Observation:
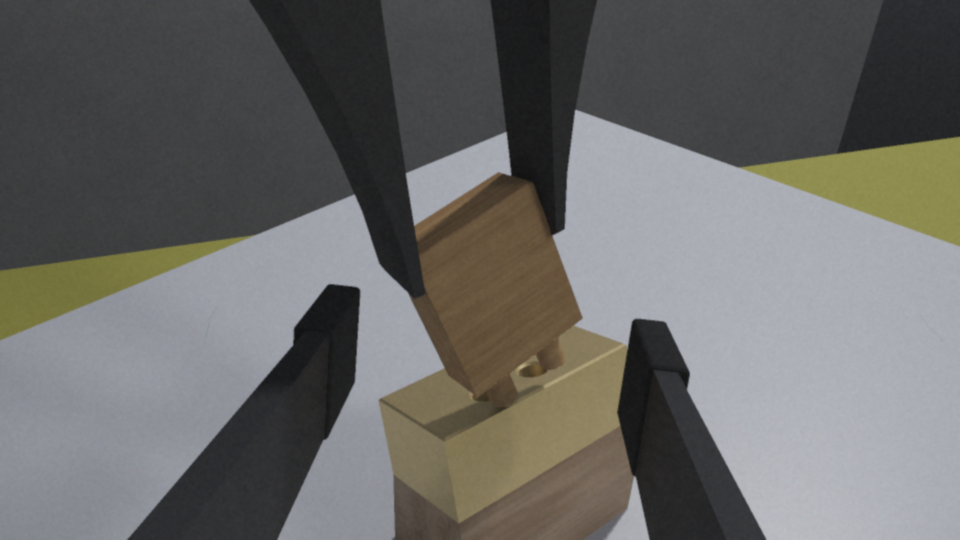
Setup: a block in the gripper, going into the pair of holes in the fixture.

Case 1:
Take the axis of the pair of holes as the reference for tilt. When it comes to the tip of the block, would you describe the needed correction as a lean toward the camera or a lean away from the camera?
Toward
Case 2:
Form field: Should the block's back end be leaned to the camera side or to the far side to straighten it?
The back end should be leaned 9.8° to the far side.
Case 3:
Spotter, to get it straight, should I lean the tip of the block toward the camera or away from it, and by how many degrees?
Toward the camera, 9.8°
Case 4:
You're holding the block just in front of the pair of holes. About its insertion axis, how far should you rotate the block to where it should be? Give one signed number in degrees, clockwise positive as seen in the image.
-6.6°
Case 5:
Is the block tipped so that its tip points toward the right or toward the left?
Its tip points toward the right.
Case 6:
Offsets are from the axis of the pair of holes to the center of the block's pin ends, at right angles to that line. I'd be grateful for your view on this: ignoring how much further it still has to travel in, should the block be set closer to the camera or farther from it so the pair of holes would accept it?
farther
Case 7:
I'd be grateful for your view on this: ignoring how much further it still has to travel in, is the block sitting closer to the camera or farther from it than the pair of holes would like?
closer
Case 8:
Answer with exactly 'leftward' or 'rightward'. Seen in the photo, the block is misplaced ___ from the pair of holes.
rightward
